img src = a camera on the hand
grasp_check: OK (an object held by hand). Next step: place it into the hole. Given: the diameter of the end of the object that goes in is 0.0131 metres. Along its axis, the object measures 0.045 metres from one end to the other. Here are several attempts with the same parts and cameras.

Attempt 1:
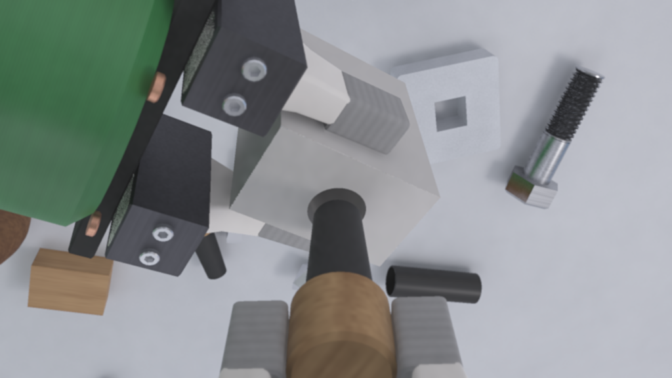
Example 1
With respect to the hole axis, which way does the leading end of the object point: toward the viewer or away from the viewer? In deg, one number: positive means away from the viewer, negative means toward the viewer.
8

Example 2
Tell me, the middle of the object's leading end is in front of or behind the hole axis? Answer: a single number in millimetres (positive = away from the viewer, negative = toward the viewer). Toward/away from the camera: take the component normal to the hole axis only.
1.5

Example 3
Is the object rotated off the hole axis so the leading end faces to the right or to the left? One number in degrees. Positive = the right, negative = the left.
2

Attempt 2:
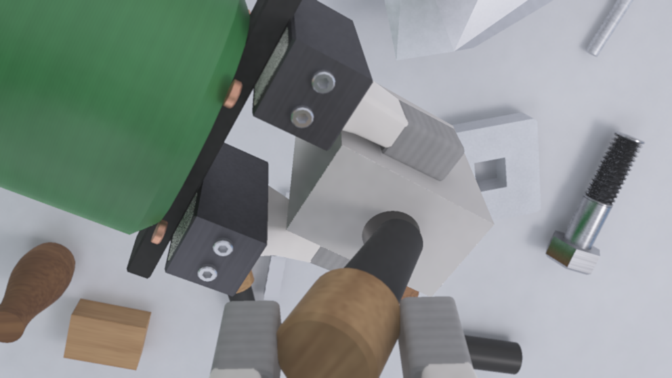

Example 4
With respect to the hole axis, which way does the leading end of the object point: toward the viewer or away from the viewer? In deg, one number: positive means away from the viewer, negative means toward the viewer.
12

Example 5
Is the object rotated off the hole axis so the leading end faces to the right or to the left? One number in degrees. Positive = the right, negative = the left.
20

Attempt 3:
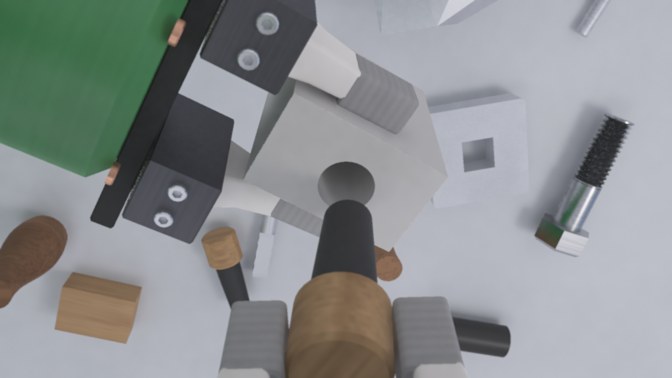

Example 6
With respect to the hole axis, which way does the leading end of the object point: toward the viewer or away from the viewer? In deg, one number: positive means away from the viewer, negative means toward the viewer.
0

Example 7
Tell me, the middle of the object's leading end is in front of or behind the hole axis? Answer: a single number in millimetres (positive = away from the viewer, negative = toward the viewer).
4.3

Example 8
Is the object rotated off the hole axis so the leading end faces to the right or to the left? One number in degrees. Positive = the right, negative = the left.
2

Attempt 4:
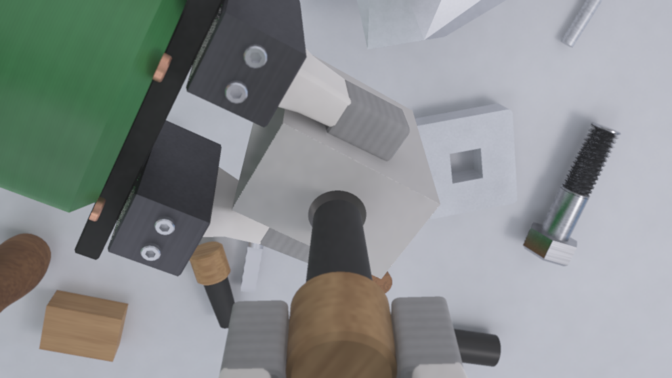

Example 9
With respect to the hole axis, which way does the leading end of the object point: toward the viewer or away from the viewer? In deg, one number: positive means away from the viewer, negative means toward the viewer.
0

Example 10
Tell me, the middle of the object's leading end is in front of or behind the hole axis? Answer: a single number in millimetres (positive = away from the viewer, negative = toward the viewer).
0.0

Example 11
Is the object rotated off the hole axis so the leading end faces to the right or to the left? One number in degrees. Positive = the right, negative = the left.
0
